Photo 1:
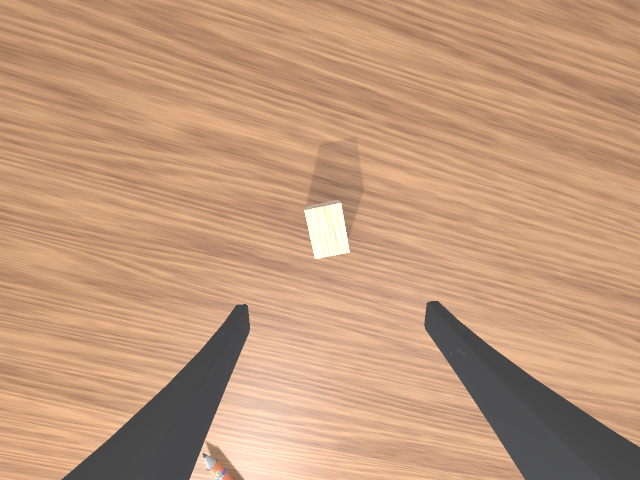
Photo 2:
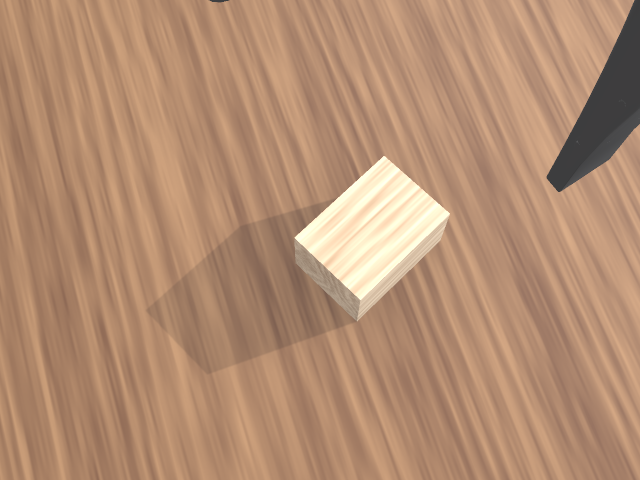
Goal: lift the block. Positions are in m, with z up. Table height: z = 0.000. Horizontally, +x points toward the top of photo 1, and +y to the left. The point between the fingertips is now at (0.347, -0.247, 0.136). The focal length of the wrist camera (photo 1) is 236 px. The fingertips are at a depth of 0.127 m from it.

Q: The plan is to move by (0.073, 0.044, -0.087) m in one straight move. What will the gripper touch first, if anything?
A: Nothing

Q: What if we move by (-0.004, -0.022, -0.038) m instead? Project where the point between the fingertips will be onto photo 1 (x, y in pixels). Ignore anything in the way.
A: (363, 288)

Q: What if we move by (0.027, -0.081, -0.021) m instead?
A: (470, 254)

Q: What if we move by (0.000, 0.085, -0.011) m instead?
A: (188, 305)

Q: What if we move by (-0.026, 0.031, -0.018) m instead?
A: (286, 335)

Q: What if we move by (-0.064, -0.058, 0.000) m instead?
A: (429, 407)

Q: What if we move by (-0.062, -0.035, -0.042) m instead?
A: (376, 355)

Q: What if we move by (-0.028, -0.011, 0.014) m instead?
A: (360, 378)

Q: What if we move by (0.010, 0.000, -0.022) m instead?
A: (334, 280)
